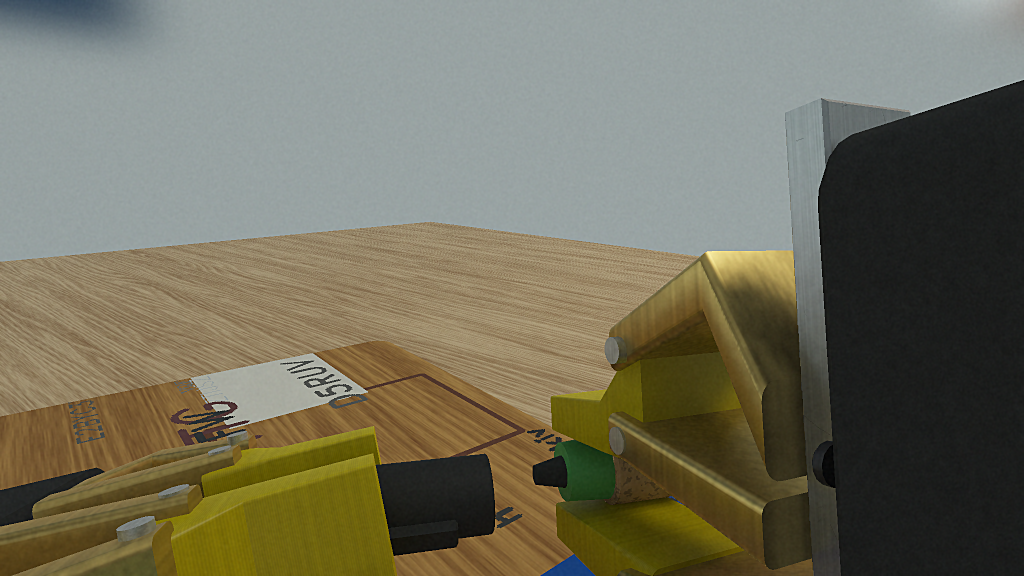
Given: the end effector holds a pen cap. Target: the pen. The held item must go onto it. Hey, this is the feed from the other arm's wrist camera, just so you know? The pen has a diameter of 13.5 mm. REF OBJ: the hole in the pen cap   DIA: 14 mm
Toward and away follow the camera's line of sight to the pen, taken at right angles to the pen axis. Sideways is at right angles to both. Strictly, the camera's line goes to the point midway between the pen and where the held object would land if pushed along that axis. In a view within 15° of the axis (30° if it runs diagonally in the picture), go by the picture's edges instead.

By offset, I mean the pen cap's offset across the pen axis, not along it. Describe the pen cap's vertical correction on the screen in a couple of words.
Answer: Move it up
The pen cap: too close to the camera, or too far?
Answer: Too far
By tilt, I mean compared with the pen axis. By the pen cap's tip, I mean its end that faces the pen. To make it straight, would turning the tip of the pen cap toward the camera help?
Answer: No
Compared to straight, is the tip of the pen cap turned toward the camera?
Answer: Yes
